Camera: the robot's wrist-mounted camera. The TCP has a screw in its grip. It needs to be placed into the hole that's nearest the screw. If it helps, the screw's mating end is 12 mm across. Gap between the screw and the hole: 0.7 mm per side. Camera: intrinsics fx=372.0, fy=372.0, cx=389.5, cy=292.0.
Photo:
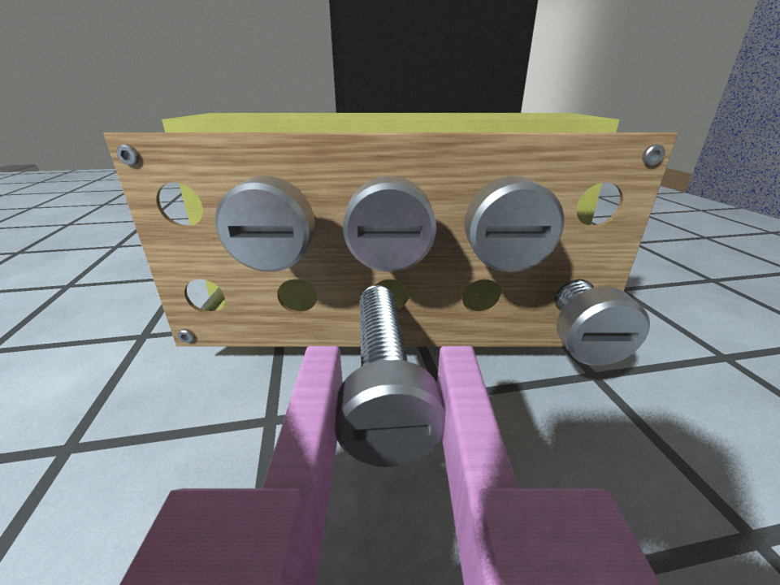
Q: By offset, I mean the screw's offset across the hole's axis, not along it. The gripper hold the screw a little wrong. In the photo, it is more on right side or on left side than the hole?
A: Left side

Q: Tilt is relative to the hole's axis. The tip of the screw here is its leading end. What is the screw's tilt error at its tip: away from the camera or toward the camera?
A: The tip is off by 2° away from the camera.

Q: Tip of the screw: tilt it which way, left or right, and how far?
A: 5° to the right

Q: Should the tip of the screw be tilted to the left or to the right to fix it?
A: The tip should be tilted to the right.
